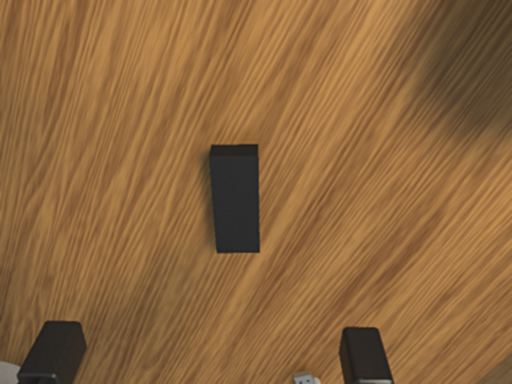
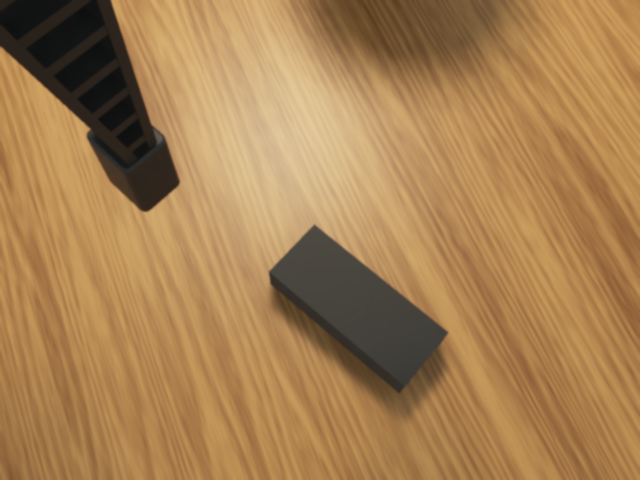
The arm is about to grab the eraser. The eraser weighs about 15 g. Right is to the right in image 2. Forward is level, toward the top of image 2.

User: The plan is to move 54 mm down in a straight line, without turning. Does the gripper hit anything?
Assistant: No.
